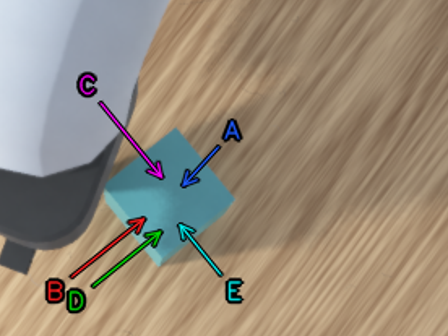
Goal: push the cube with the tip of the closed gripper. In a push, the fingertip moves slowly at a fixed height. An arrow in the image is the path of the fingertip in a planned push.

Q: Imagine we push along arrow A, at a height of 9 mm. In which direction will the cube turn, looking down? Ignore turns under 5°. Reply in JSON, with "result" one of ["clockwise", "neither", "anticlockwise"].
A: {"result": "neither"}
